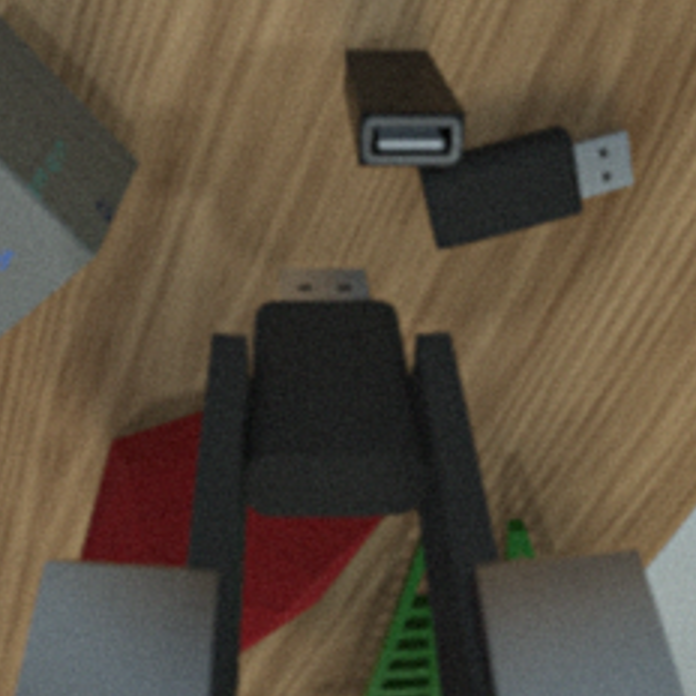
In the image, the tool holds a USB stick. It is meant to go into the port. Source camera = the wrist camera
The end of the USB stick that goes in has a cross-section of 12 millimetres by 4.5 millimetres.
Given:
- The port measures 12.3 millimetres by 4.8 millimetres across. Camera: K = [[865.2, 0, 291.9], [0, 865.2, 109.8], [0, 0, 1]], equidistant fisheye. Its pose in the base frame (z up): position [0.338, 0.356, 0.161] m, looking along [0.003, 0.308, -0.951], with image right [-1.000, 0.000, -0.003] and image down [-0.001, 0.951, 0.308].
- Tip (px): [323, 282]
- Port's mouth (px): [412, 141]
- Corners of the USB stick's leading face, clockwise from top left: [280, 268], [365, 267], [364, 295], [280, 295]
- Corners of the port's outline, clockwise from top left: [371, 125], [453, 125], [451, 155], [370, 156]
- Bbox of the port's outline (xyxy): [370, 125, 453, 156]
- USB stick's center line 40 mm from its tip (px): [335, 470]
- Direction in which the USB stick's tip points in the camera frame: [0.00, -0.31, 0.95]
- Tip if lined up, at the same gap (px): [424, 174]
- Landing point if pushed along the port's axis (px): [320, 240]

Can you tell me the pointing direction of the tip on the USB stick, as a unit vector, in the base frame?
[0.00, 0.00, -1.00]

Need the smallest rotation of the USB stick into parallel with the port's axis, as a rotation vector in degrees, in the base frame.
[0, 0, 0]

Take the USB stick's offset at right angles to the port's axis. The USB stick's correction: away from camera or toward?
Toward the camera.

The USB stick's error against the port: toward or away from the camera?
Away

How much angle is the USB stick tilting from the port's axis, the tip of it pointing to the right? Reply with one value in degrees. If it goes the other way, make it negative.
0

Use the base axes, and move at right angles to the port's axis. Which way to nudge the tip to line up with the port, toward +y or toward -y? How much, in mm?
-y, 17 mm
